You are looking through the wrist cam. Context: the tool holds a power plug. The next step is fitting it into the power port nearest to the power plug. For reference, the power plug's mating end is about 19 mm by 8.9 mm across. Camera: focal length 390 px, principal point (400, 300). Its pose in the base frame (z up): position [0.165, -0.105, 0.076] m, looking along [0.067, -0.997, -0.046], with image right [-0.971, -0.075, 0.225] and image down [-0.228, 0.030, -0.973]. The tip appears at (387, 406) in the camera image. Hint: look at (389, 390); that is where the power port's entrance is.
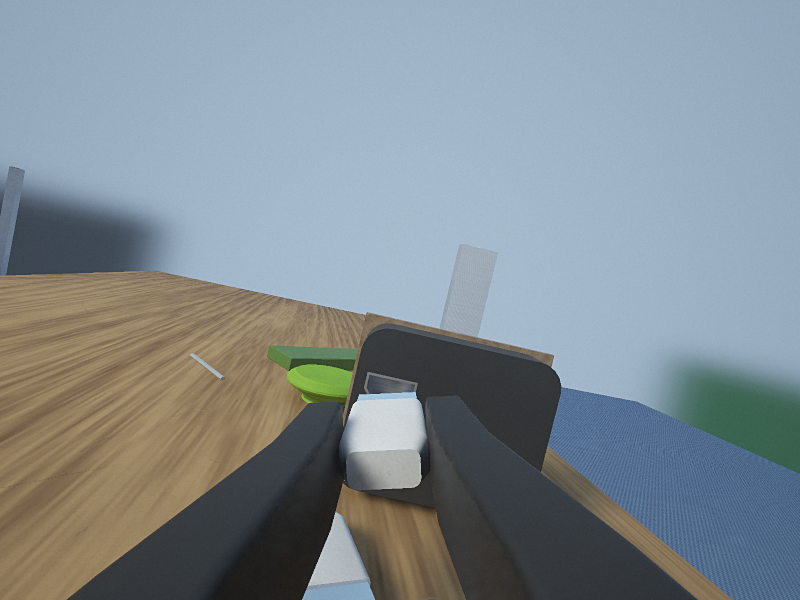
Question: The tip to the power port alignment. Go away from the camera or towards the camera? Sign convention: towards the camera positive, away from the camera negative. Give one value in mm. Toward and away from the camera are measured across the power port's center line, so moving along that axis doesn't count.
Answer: -3.0

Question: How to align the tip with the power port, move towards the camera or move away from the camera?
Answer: away

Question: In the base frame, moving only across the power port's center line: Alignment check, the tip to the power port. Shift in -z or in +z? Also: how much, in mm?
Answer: 2.9 mm -z
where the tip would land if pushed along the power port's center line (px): (389, 383)
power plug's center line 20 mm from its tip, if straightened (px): (386, 428)
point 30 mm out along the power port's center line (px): (388, 415)
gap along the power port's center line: 29.3 mm

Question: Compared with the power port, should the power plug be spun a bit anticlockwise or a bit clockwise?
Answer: clockwise

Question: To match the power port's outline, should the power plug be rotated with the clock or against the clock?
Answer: with

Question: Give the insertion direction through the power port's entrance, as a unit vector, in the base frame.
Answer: [0.09, -1.00, 0.00]
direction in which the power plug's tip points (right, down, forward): [-0.01, -0.05, 1.00]
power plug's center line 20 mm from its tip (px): (386, 428)
